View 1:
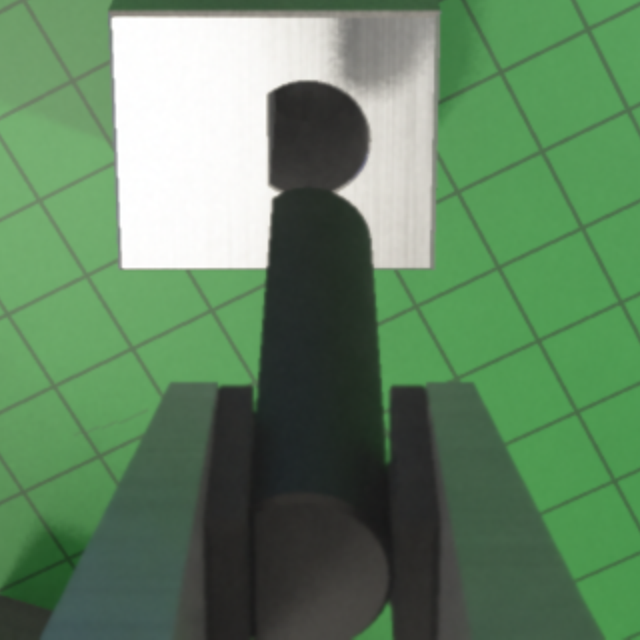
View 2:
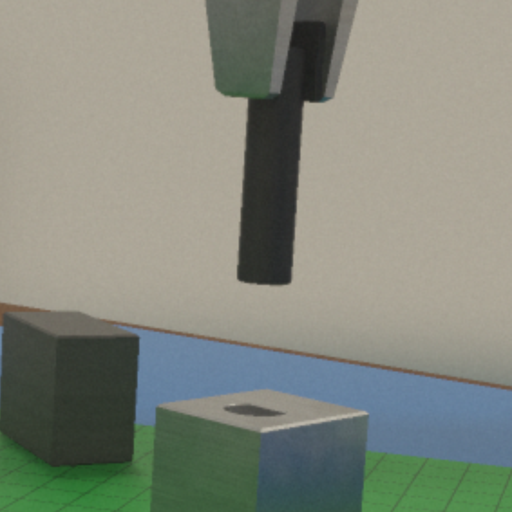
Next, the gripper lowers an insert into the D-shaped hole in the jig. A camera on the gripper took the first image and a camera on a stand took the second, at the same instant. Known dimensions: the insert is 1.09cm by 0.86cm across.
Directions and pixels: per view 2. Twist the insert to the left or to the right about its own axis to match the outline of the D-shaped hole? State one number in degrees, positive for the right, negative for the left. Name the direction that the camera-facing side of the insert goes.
0
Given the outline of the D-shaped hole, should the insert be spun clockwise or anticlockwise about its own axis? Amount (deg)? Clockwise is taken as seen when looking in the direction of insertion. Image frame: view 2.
0°
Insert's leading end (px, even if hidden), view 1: (308, 244)
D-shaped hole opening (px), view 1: (307, 140)
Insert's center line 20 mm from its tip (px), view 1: (306, 358)
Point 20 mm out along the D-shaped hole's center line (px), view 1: (305, 220)
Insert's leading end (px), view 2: (264, 282)
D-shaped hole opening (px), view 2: (255, 409)
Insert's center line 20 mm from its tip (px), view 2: (270, 181)
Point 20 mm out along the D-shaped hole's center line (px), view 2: (261, 311)
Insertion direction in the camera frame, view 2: [-0.07, 0.99, 0.13]
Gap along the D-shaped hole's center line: 26 mm
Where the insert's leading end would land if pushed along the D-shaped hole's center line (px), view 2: (255, 410)
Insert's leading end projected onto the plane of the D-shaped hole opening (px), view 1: (310, 136)
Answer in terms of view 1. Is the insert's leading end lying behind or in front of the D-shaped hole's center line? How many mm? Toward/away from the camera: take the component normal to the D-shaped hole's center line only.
0 mm
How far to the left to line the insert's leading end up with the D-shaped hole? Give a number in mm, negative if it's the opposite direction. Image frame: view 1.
0
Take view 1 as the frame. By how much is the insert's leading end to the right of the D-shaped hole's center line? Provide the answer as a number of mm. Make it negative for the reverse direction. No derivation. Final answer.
0
